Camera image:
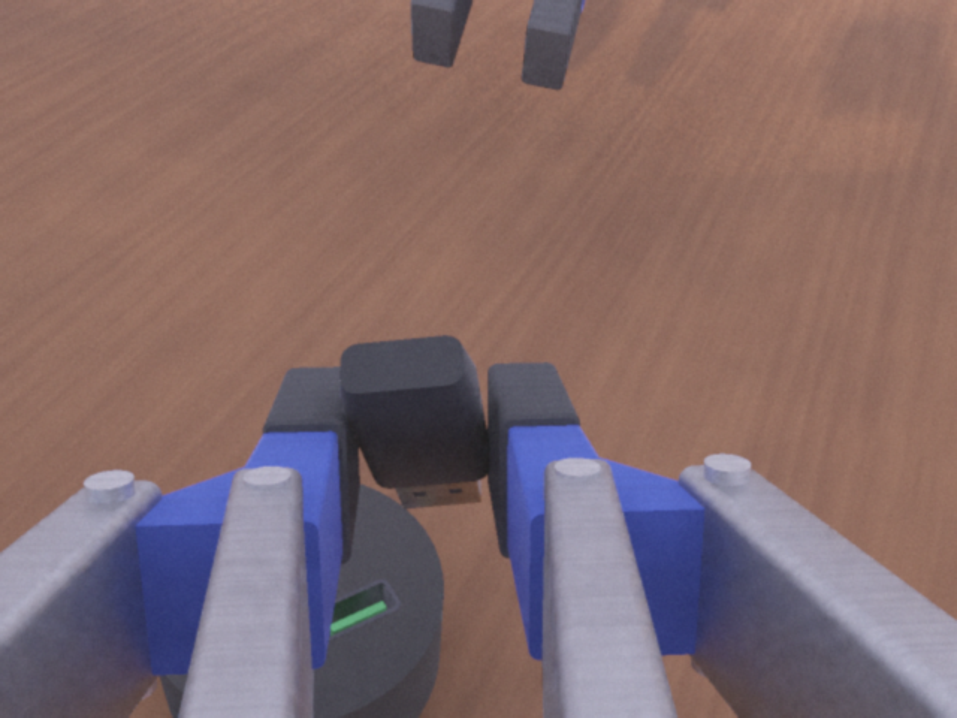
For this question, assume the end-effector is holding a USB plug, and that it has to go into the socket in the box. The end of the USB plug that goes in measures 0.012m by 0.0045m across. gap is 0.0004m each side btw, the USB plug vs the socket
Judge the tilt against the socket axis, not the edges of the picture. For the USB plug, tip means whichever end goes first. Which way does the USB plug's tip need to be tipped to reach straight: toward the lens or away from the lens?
Toward the lens, by 18°.

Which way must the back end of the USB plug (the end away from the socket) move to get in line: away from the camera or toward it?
Away from the camera

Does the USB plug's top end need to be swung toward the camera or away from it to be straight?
The top end needs to be swung away from the camera.

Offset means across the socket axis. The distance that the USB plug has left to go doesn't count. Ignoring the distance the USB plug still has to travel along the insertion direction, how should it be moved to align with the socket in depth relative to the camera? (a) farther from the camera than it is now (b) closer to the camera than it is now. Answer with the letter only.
b

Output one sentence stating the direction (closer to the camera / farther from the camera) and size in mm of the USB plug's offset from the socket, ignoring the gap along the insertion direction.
The USB plug is 4.8 mm farther from the camera.

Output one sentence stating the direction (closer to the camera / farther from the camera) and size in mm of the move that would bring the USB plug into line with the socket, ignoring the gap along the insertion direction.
Move it 4.8 mm closer to the camera.

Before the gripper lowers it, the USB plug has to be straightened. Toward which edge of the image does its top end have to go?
Right

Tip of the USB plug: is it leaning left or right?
Right.

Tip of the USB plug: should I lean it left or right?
Left.

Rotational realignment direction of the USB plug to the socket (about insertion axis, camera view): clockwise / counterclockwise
counterclockwise

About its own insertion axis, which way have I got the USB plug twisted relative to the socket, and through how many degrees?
Clockwise, through 28 degrees.

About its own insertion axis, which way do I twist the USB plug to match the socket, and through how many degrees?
Counterclockwise, through 28 degrees.

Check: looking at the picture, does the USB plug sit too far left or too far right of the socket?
Too far right

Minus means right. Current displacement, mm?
-13.3 mm
